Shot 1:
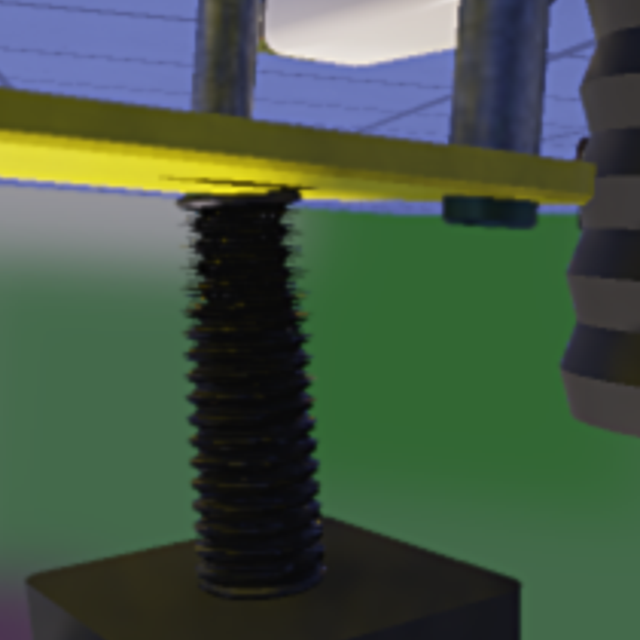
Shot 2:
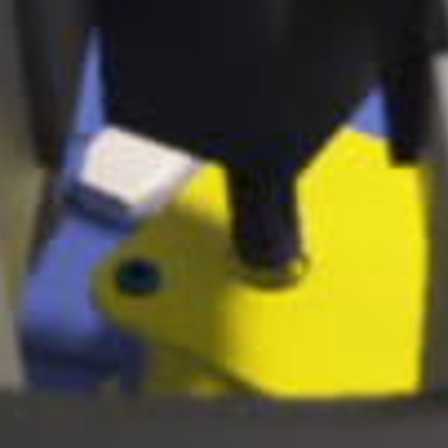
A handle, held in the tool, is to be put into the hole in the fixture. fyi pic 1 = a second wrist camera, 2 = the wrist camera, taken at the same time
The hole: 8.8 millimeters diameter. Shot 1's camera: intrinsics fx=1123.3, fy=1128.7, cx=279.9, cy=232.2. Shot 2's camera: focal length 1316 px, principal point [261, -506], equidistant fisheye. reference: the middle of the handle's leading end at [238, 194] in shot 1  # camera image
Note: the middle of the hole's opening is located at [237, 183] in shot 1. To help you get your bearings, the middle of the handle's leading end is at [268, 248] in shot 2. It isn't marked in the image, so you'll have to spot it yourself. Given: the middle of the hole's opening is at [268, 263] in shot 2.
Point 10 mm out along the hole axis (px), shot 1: [225, 355]
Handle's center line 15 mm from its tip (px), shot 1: [253, 445]
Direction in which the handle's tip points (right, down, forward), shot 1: [-0.06, -1.00, 0.00]
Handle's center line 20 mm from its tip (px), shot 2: [252, 116]
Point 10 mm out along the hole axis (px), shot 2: [273, 200]
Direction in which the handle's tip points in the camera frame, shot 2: [0.08, 0.97, 0.21]
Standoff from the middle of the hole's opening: 0.6 mm
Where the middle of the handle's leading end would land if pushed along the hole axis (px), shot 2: [268, 252]
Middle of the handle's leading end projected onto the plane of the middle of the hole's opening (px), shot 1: [239, 184]
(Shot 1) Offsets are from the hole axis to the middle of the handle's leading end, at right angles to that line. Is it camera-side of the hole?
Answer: No.
